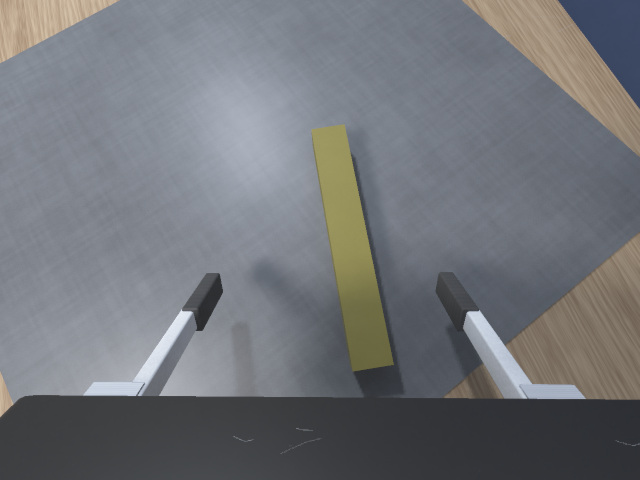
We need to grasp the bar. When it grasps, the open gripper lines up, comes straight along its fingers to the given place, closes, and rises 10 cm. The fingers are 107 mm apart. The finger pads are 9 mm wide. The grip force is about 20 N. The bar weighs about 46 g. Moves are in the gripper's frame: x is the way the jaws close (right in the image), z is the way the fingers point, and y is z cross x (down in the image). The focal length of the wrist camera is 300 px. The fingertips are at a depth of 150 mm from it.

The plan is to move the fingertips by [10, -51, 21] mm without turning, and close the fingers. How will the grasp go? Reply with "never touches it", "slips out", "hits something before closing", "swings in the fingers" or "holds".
never touches it

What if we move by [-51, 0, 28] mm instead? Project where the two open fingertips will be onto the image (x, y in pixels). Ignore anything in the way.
[152, 256] and [333, 255]
